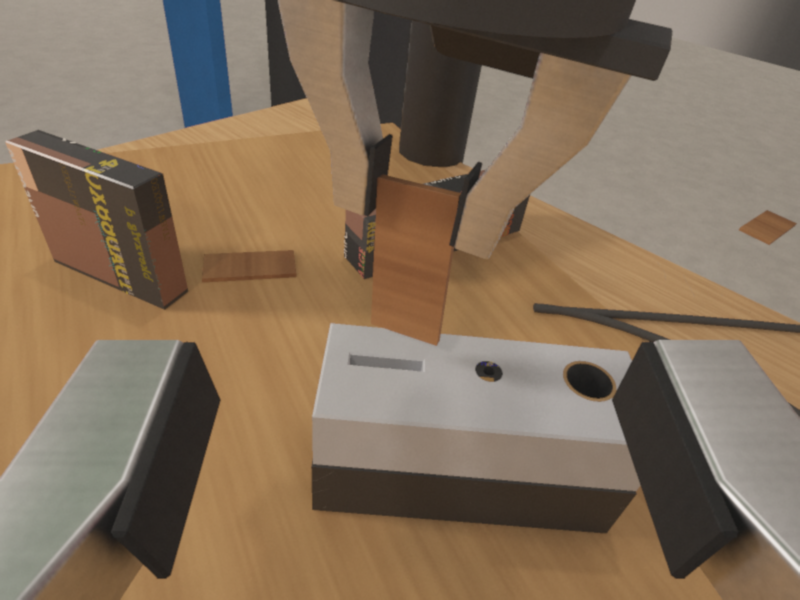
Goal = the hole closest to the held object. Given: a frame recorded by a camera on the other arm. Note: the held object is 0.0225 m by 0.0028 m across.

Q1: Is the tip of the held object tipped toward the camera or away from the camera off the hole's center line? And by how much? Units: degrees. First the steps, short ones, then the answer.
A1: Tip at [404, 332]
30 mm back along its center line: [412, 251]
If it were straight, that would be at [416, 255]
The difference has a component of 4.1 px away from the camera
At about 2.06 px/mm, that's 4.1 / 2.06 = 2.0 mm
Its top leans asin(2.0 / 30) = 4° that way, so its tip points toward the camera
Answer: Toward, 4°

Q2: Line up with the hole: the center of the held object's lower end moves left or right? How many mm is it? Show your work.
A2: Tip at [404, 332], hole at [386, 361]
Gap along the axis ≈ 14.0 mm
Pushed straight in, it lands at [400, 363]
Its miss has a component of 13.7 px right
Scale that way ≈ 3.01 px/mm
Offset = 13.7 / 3.01 = 4.6 mm
Answer: Left, 4.6 mm

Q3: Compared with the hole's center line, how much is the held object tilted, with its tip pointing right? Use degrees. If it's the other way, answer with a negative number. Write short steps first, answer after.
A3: Tip at [404, 332]
30 mm back along its center line: [412, 251]
If it were straight, that would be at [416, 255]
The difference has a component of 3.9 px left
At about 3.58 px/mm, that's 3.9 / 3.58 = 1.1 mm
Its top leans asin(1.1 / 30) = 2° that way, so its tip points right
Answer: 2

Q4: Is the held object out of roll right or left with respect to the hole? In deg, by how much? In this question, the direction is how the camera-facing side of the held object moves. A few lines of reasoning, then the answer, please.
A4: Across its tip, its midline runs from [372, 322] to [438, 344]
Matched to the hole, that would run from [369, 330] to [440, 335]
So it's rolled about 22° left
Answer: Left, 22°
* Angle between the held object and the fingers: 5°
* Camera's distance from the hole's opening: 17.4 cm
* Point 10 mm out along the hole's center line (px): [389, 340]
